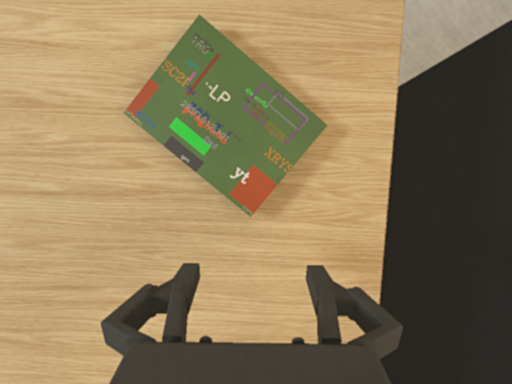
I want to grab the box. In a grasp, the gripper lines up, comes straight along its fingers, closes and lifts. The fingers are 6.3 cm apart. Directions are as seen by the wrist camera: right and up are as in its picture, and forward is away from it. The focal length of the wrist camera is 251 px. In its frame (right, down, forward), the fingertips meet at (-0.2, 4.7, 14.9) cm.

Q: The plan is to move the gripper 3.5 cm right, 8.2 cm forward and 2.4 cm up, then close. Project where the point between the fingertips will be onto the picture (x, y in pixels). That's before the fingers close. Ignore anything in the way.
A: (292, 217)

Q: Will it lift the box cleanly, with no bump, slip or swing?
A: No

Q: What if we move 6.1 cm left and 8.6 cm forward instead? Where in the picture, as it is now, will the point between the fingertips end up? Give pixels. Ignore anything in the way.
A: (189, 242)

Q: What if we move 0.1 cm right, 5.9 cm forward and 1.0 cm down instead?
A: (255, 261)

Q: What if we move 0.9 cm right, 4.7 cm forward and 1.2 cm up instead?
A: (265, 237)
